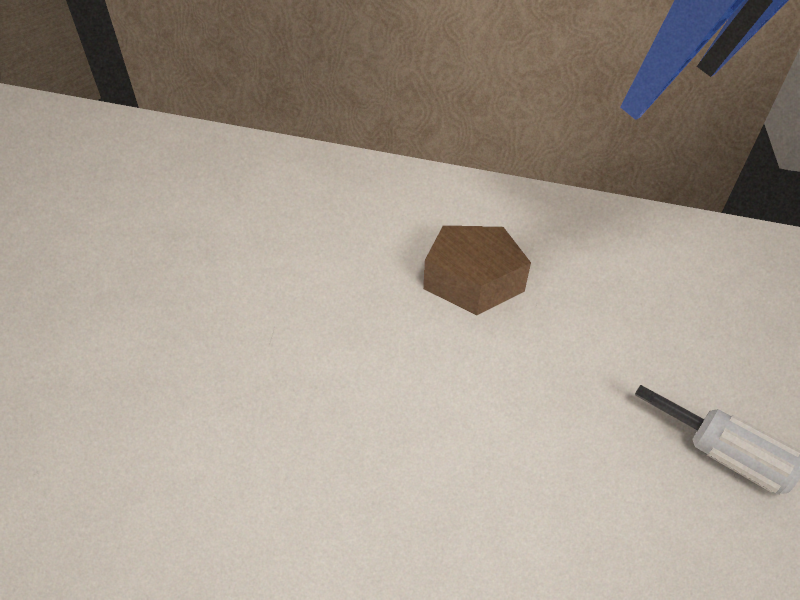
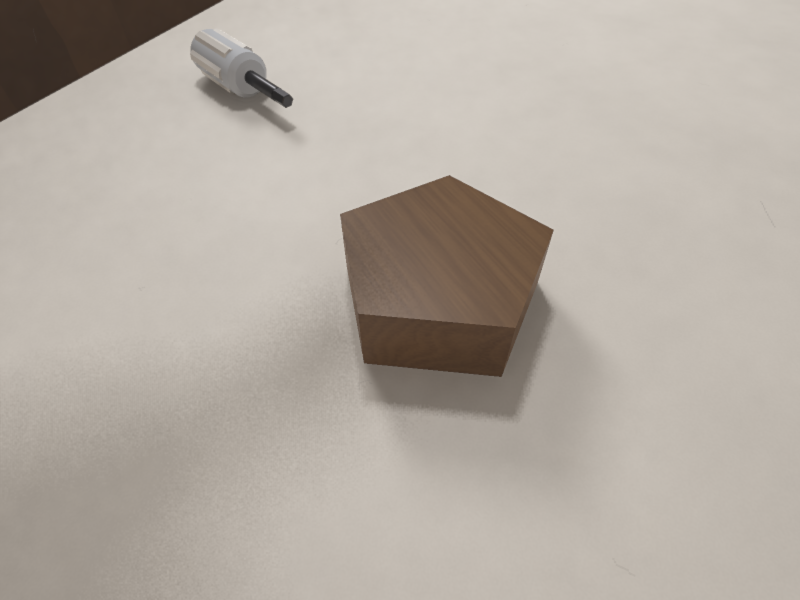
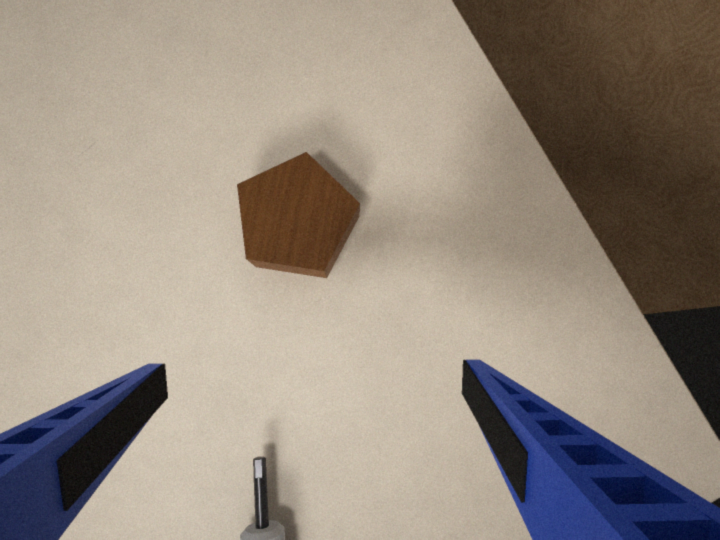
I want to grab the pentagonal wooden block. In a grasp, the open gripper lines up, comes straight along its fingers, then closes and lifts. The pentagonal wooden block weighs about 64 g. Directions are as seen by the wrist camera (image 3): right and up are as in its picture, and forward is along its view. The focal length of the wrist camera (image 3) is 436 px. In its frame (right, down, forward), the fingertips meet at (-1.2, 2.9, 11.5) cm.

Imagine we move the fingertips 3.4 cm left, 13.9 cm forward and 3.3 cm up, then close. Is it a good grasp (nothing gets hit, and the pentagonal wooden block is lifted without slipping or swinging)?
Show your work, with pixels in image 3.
Open fingertips: (214, 263) and (348, 262)
Their height above the table: 3.2 cm
Way in: clear.
Between the pads: nothing. They close 0.3 cm short of it.
Answer: No.

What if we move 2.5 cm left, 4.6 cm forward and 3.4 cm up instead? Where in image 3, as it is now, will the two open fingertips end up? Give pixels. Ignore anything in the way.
(154, 257) and (366, 256)

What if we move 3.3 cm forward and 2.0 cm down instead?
(210, 416) and (439, 412)

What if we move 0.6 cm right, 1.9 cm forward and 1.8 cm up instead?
(215, 306) and (468, 304)

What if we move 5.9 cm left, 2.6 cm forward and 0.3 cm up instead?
(20, 350) and (262, 347)
